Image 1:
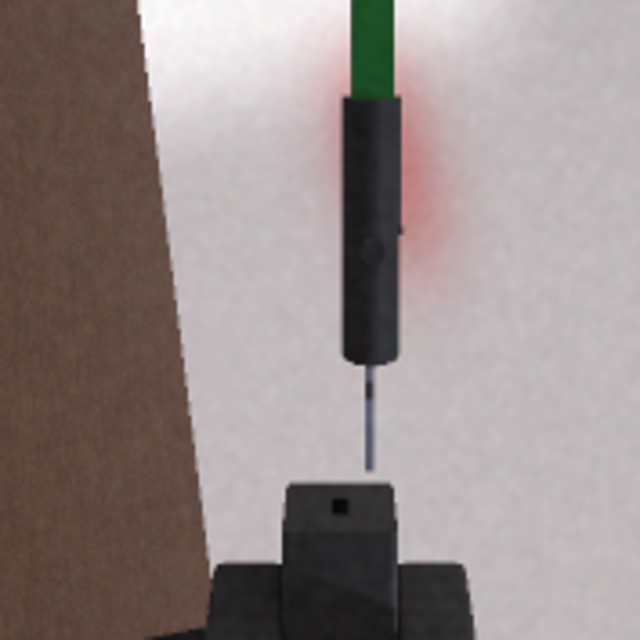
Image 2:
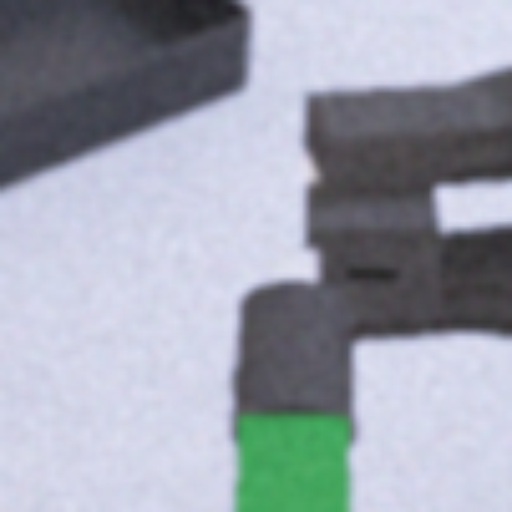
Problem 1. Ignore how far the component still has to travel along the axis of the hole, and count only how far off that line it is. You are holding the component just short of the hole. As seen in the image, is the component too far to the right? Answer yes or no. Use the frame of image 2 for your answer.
No
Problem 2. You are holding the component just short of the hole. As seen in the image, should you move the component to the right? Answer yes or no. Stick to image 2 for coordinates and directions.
Yes
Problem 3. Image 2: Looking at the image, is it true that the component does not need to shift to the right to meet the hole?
No
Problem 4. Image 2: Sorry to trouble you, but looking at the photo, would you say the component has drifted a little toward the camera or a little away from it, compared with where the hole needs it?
toward
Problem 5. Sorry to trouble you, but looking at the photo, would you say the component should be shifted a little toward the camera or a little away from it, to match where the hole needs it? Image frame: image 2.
away
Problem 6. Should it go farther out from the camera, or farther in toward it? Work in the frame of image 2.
Farther out from the camera, 3 mm.
